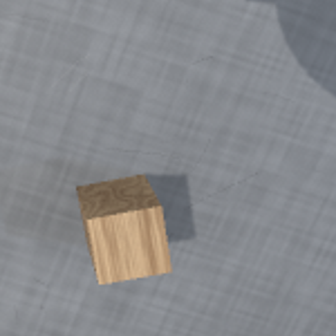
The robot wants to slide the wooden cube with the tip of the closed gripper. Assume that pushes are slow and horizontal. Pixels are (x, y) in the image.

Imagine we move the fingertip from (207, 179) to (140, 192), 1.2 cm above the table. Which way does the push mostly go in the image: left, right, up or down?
left

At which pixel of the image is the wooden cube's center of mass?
(122, 227)

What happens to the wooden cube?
It slides, and turns counterclockwise by about 40° (seen from above).
